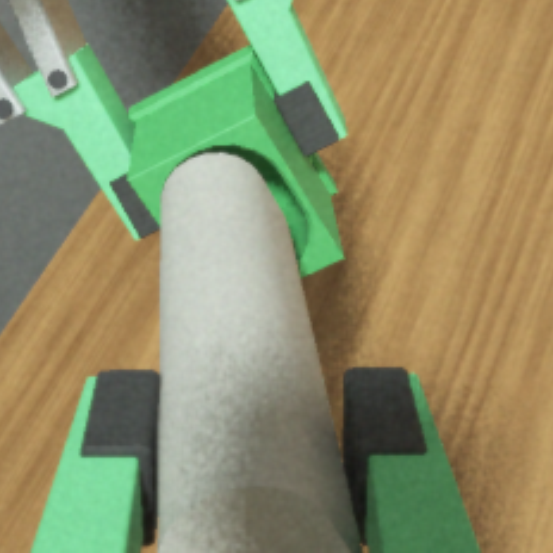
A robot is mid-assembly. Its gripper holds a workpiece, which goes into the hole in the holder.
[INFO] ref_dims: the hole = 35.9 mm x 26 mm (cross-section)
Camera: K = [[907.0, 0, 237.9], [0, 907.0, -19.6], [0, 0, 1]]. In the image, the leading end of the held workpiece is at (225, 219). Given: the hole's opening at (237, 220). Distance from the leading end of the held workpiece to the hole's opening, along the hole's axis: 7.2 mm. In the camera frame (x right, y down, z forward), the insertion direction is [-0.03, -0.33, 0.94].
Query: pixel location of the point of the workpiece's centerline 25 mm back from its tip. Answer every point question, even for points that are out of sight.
(234, 297)
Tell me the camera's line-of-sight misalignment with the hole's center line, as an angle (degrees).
34.4
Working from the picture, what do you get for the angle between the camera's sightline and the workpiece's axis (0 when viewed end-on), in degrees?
32.8
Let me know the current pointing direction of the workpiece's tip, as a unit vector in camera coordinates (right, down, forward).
[-0.08, -0.31, 0.95]
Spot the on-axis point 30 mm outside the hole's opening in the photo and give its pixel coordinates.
(242, 316)
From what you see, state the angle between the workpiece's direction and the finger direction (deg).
4.9
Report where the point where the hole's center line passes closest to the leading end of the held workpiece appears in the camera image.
(238, 240)
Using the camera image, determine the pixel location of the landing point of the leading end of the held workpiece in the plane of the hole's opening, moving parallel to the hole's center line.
(225, 199)
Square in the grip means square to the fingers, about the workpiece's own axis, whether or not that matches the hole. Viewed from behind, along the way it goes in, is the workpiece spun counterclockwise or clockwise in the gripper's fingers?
counterclockwise
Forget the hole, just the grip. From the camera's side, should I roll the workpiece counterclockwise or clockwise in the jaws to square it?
clockwise
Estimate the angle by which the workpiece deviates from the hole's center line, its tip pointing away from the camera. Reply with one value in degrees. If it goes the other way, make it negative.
1.6
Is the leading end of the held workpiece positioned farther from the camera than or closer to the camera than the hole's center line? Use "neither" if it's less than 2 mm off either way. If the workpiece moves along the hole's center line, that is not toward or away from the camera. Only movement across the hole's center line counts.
closer
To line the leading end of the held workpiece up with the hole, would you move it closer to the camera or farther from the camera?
farther
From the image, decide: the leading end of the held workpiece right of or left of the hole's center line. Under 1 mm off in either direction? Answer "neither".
left
